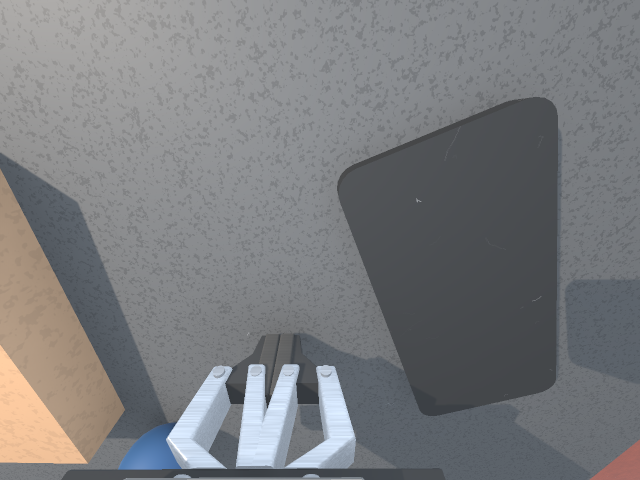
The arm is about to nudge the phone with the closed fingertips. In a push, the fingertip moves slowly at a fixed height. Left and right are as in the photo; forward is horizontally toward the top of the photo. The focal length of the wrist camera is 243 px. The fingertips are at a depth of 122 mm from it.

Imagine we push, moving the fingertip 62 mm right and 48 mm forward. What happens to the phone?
It slides, and turns clockwise by about 25° (seen from above).

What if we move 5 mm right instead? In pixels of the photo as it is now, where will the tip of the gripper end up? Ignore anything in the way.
[290, 345]

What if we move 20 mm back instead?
[284, 372]

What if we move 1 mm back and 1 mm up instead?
[281, 347]

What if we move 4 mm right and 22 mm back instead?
[292, 375]
